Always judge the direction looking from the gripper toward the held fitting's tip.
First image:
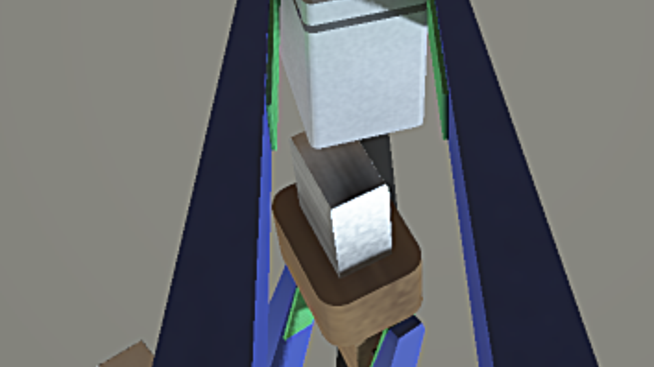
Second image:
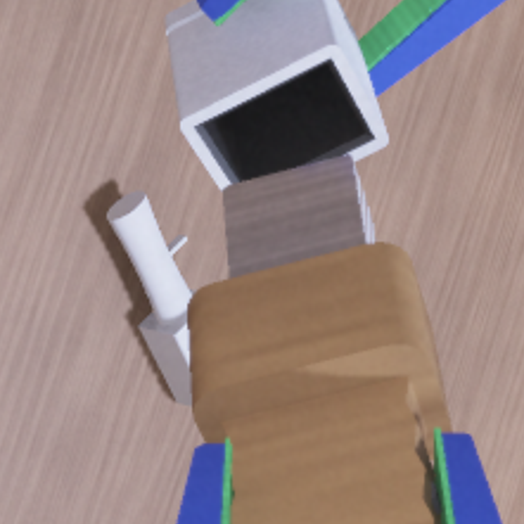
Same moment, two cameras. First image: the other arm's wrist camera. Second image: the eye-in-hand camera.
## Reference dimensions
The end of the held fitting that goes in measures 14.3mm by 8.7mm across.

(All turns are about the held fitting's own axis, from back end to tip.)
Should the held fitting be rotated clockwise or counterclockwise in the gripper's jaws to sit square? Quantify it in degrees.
Clockwise, 13°
